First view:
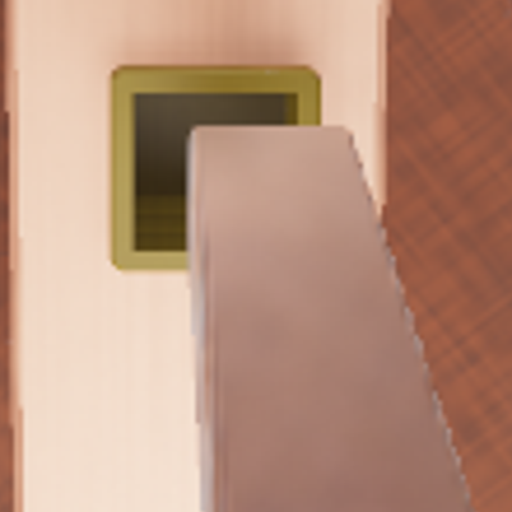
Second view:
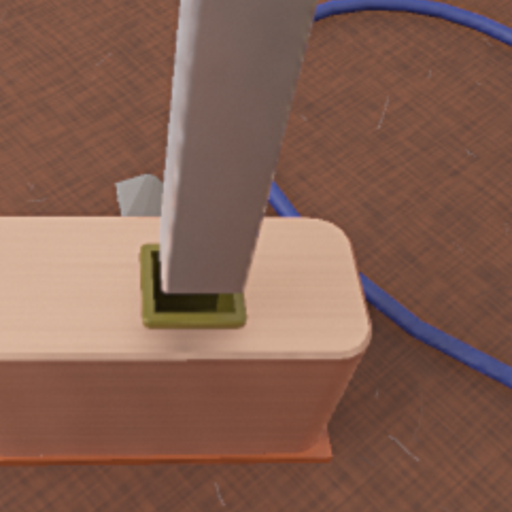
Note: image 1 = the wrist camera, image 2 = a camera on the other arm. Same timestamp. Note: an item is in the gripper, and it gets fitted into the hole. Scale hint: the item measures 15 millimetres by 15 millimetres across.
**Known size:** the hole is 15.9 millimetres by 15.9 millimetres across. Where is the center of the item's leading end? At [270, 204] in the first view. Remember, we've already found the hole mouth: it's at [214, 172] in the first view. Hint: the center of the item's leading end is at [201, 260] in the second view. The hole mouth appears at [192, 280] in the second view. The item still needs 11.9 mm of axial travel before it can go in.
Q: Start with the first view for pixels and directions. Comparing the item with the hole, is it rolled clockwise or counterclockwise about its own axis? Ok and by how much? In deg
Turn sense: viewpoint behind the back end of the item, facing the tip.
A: 0°
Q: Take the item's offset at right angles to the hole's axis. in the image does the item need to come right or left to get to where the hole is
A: left
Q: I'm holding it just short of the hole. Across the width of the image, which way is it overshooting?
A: To the right.
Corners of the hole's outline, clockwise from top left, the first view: [132, 93], [298, 93], [295, 251], [132, 251]
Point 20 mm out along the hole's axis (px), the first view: [220, 232]
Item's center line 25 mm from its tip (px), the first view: [284, 288]
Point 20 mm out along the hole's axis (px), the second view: [203, 210]
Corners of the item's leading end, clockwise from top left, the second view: [159, 229], [238, 230], [246, 293], [162, 292]
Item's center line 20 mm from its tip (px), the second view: [214, 180]
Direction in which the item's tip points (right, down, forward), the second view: [-0.04, 0.55, 0.83]
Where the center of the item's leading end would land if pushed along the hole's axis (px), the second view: [195, 300]
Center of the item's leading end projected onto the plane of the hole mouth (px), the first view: [264, 170]
